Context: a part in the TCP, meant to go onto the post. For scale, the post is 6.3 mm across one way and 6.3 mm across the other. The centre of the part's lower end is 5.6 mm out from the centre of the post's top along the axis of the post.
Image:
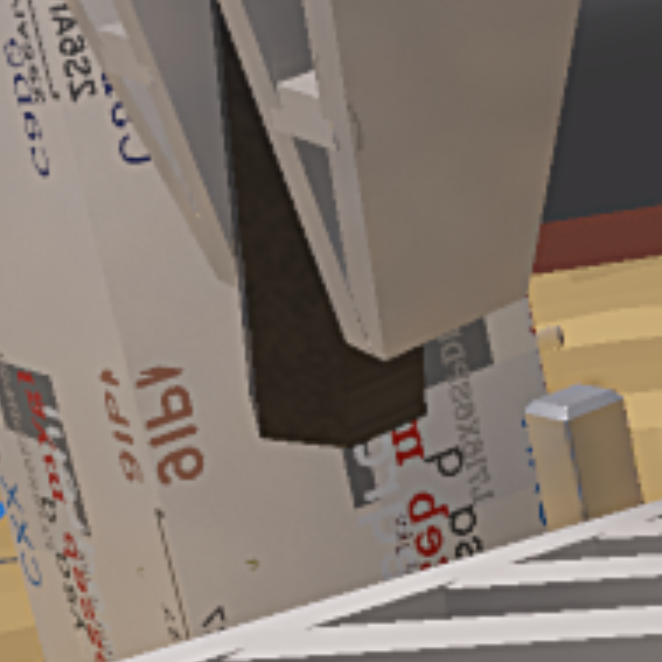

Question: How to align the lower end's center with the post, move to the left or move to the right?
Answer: Right
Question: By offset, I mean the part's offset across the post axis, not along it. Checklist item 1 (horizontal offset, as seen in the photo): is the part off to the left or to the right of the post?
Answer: Left
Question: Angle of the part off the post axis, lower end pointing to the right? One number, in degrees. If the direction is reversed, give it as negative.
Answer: -8
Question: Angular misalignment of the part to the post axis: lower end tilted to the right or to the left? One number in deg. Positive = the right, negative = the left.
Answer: -8
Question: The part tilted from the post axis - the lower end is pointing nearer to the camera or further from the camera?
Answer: Further
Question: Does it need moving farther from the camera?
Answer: Yes.
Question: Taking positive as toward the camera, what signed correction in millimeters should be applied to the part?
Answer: -10.0 mm
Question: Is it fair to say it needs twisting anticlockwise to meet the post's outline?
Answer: No
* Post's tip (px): (571, 395)
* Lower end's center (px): (337, 408)
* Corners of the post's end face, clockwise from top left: (528, 401), (578, 382), (615, 389), (564, 408)
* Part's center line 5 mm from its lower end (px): (332, 349)
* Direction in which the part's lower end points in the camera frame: [0.01, 0.91, 0.41]
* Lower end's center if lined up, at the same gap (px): (559, 330)
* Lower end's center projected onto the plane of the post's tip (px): (353, 476)
